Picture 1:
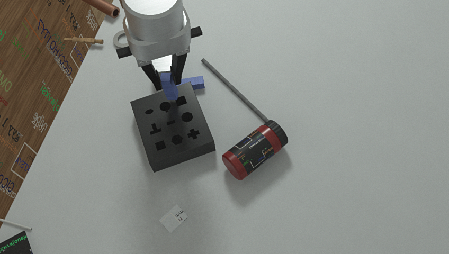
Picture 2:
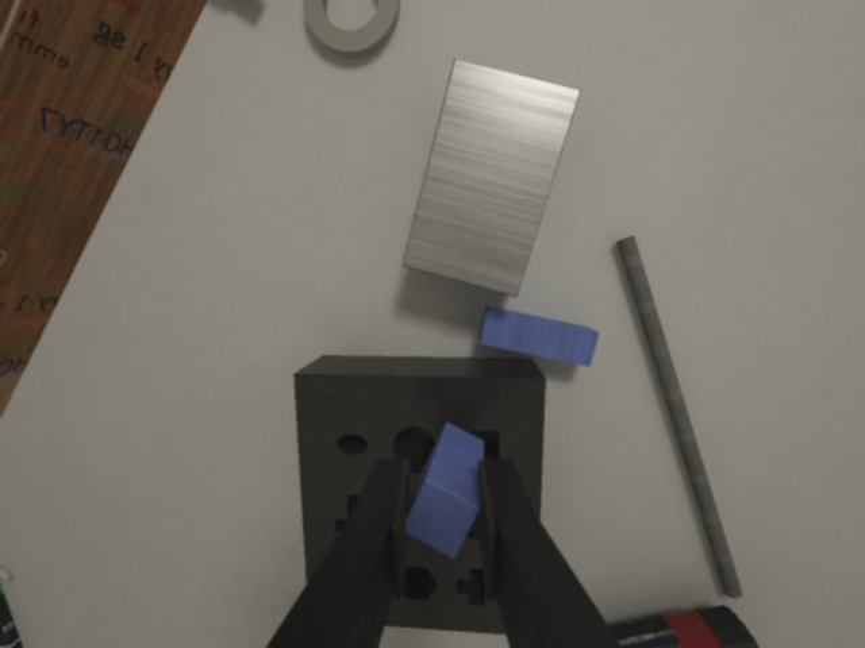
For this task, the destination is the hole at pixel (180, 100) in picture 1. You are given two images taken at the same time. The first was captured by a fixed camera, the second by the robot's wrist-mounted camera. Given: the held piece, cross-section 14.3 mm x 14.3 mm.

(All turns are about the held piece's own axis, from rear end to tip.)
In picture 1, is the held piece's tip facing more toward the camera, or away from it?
Away
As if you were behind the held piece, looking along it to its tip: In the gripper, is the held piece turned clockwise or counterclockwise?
Clockwise
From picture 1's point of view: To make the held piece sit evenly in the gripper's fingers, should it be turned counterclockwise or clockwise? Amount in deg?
26° counterclockwise
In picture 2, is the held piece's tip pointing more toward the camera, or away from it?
Away
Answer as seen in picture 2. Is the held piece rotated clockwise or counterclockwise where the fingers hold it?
Clockwise
